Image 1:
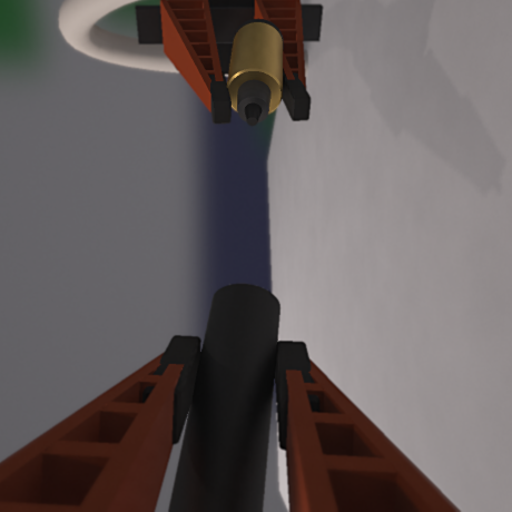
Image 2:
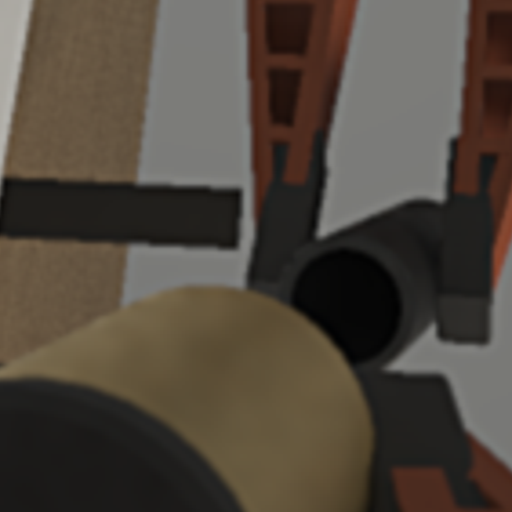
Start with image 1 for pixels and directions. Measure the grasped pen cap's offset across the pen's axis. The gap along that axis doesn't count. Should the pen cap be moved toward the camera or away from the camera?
toward the camera

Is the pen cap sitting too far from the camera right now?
Yes

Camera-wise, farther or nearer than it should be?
Farther

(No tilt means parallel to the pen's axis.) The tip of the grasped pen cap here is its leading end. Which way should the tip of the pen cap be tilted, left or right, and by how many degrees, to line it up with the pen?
Left, 4 degrees

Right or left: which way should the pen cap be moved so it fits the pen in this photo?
left

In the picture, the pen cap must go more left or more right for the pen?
More left
